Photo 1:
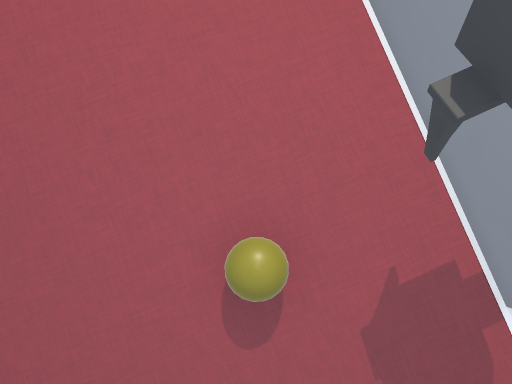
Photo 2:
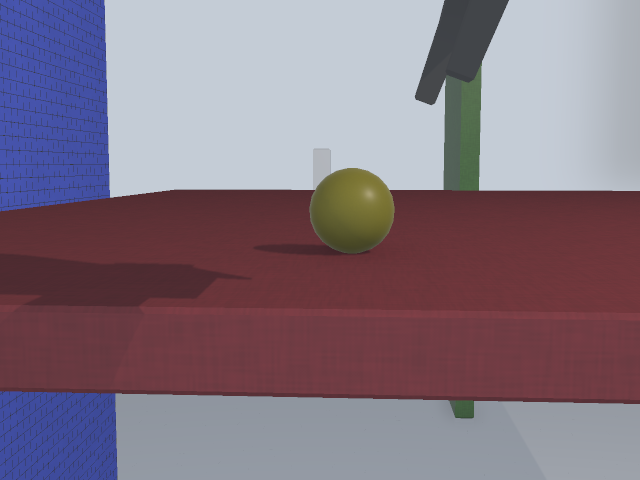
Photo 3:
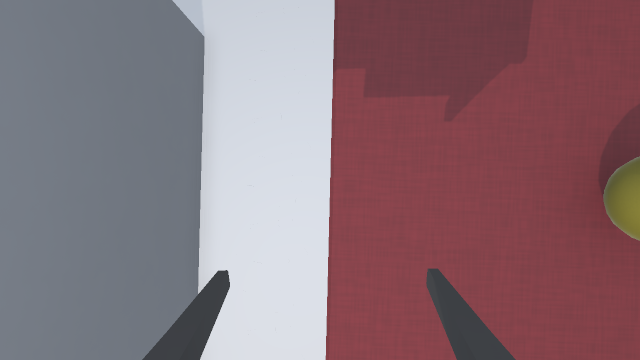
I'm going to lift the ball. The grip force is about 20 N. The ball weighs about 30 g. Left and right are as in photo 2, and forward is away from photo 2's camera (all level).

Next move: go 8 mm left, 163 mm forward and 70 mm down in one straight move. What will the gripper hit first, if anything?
The ball
